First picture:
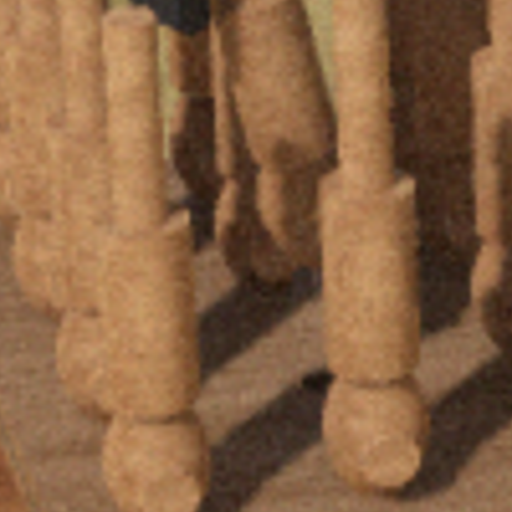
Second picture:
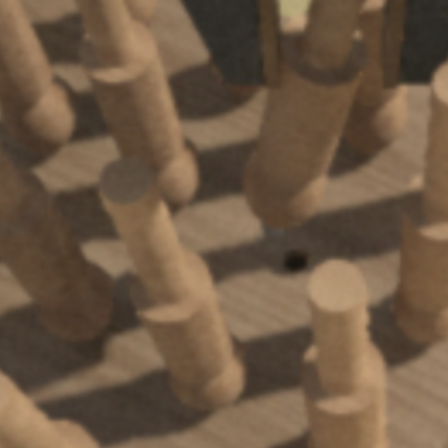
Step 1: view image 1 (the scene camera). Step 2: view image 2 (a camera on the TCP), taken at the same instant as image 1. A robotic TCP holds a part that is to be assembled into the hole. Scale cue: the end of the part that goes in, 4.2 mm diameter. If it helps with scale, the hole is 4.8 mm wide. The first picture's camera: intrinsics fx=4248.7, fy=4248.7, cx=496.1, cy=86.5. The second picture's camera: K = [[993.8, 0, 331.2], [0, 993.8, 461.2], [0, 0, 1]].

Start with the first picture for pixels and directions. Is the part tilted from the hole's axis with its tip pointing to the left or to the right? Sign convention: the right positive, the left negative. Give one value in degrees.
10
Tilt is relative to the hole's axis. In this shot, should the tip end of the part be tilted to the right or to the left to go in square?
It should be tilted to the left.
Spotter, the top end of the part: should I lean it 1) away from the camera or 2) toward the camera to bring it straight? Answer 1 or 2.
1
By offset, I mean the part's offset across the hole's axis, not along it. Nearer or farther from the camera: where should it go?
nearer
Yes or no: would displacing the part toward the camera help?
Yes
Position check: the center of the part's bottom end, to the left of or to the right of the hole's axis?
Right
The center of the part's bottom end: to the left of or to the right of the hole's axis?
Right
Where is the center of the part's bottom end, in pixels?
[334, 288]
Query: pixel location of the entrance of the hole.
[319, 381]
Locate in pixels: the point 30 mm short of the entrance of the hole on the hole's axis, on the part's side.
[310, 169]
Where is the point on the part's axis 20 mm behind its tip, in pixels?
[300, 161]
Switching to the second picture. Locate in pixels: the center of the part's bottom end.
[271, 226]
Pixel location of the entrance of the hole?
[295, 260]
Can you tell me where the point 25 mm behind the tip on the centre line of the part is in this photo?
[296, 143]
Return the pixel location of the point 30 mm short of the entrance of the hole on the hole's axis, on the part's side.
[281, 166]
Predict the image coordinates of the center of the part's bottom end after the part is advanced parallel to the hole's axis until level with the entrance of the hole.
[277, 260]
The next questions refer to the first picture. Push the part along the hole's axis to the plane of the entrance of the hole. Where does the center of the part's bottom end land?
[338, 372]
